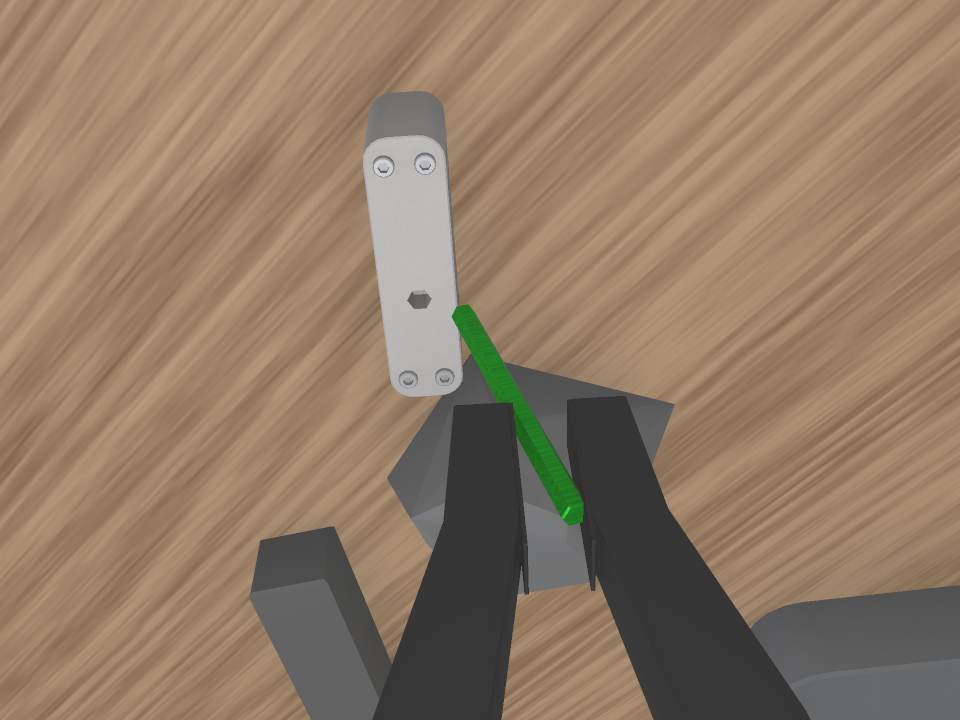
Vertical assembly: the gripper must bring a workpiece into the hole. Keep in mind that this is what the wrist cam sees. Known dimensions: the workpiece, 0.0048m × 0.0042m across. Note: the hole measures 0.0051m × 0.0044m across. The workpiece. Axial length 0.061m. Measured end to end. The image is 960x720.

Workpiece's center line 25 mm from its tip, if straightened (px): (465, 388)
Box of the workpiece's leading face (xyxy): [451, 303, 473, 323]

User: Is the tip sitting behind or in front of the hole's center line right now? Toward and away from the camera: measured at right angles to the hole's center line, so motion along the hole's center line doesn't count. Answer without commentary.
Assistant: In front

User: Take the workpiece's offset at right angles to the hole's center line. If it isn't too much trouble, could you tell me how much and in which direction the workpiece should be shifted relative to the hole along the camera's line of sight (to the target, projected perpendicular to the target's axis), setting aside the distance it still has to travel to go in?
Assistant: 2.8 mm away from the camera
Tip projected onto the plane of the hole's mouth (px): (461, 287)
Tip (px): (462, 313)

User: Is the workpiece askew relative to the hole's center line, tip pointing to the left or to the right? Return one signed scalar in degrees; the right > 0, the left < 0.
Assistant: -15

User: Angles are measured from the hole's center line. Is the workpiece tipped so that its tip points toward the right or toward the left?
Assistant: Its tip points toward the left.
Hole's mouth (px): (419, 299)
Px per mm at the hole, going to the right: 4.8
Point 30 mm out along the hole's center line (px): (417, 385)
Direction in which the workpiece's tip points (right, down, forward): [-0.30, -0.54, 0.78]
